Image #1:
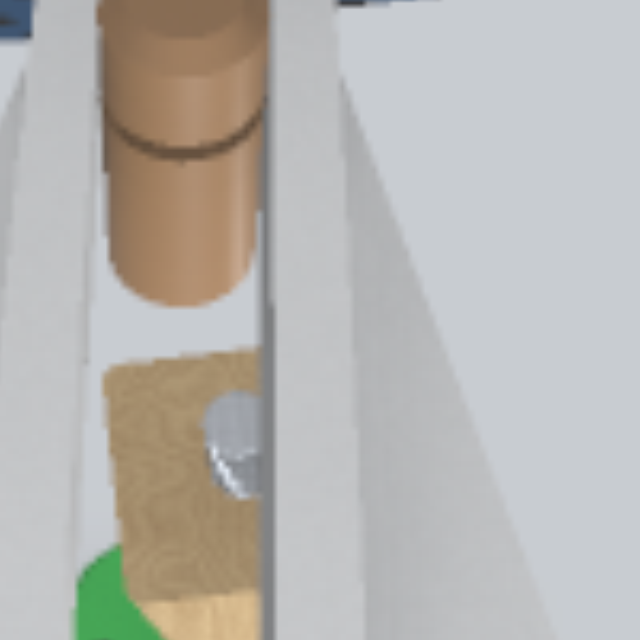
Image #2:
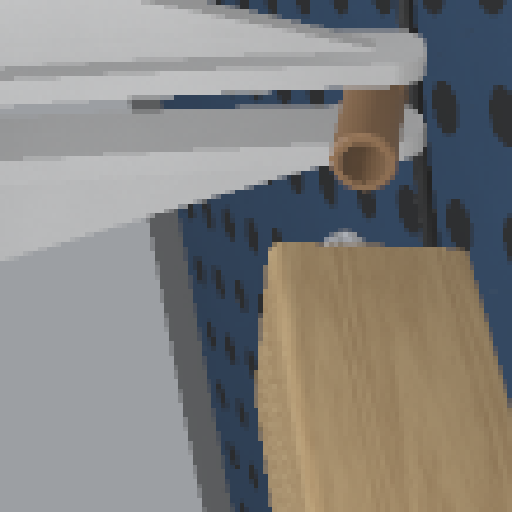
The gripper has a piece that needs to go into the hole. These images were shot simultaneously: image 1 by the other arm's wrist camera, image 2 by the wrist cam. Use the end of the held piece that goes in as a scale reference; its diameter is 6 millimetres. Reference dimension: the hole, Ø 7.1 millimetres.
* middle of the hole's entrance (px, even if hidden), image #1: [181, 249]
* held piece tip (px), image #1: [238, 422]
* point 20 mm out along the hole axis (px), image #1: [180, 379]
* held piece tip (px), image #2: [343, 249]
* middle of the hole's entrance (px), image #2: [363, 163]
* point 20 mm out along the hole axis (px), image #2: [350, 243]
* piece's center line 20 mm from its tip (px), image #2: [362, 343]
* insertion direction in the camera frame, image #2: [0.01, -0.62, 0.79]
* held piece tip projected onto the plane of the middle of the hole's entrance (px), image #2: [363, 136]
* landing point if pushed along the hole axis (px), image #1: [250, 250]

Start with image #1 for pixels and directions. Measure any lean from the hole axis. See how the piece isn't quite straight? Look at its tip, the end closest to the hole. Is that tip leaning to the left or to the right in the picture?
Left

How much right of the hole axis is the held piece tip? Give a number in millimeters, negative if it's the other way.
4.8

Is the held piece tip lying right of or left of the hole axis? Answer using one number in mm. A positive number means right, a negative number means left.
4.8

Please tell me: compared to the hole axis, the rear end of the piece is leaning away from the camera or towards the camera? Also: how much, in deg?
12° away

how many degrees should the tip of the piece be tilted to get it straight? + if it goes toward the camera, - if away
-12°
